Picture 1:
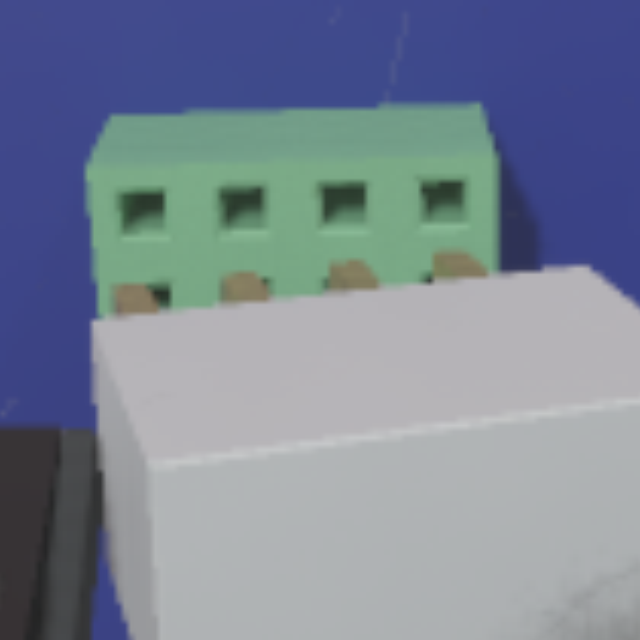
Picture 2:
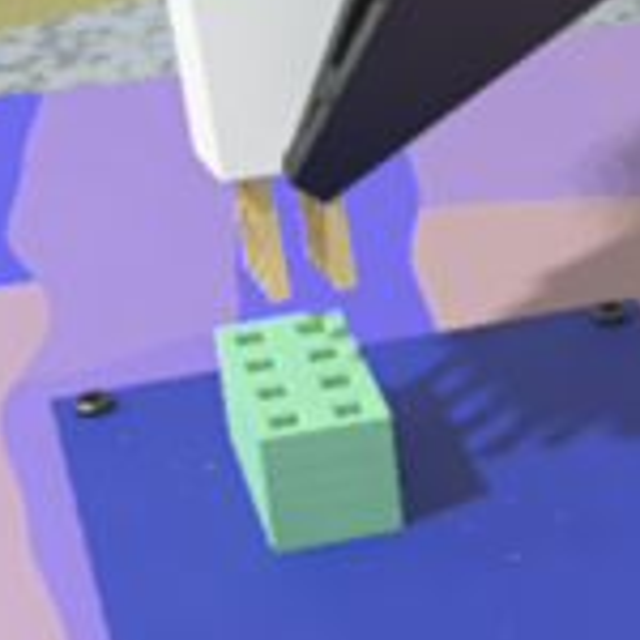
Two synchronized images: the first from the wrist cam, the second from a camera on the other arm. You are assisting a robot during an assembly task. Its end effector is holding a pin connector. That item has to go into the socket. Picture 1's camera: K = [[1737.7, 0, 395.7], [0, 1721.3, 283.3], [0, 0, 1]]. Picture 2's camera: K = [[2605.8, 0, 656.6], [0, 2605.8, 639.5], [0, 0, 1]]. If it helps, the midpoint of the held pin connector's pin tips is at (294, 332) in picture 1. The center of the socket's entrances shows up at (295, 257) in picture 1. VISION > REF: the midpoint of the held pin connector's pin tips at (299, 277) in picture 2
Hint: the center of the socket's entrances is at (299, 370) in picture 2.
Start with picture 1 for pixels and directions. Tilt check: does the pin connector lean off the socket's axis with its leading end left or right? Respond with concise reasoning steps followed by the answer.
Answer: Leading end at (294, 332)
30 mm back along its center line: (418, 509)
If it were straight, that would be at (282, 527)
The difference has a component of 135.3 px right
At about 17.25 px/mm, that's 135.3 / 17.25 = 7.8 mm
Its rear end leans asin(7.8 / 30) = 15° that way, so its leading end points left
=> Left
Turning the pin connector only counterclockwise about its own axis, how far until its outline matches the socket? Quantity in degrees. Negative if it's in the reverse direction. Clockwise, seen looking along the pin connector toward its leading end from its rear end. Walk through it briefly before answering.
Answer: Across its leading end, its midline runs from (115, 353) to (463, 313)
Matched to the socket, that would run from (115, 357) to (463, 310)
So it's rolled about 1° clockwise
=> +1
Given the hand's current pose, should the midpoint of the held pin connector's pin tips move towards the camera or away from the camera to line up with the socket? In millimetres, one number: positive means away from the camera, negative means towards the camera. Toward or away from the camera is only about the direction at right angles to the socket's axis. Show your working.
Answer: Picture 1: leading end at (294, 332), socket at (295, 257)
Picture 2: leading end at (299, 277), socket at (299, 370)
Let g be the gap along the axis, d the offset away from picture 1's camera, and s the offset to the right in picture 1
s ≈ 0.3 mm
In picture 1 it looks 5.6 mm out along the axis: 0.34 g + 0.94 d = 5.6
In picture 2 it looks 11.3 mm out along the axis: 0.89 g + 0.01 d + 0.45 s = 11.3
Solving: g = 12.5 mm, d = 1.4 mm
=> -1.4
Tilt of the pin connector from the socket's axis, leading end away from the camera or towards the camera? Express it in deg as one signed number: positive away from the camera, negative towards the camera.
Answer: +2
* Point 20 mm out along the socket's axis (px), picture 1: (289, 353)
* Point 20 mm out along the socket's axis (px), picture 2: (280, 223)
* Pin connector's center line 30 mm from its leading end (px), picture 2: (256, 30)
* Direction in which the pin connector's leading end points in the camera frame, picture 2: [0.13, 0.94, 0.32]
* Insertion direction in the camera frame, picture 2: [0.04, 0.84, 0.55]
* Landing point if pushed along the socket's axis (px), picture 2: (311, 368)
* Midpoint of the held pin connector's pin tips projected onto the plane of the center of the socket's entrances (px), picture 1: (298, 274)
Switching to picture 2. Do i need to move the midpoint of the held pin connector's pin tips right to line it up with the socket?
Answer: No
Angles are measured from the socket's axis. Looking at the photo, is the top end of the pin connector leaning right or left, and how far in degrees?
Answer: Left, 3°
